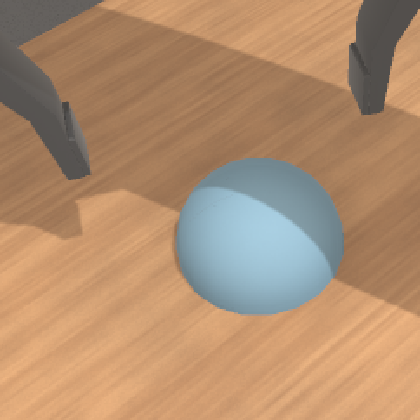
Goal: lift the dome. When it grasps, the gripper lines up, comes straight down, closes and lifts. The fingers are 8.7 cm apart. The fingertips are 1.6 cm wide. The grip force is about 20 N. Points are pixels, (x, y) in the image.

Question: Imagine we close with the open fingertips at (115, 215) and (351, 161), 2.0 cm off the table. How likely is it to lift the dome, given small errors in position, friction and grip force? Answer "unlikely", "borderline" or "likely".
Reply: borderline
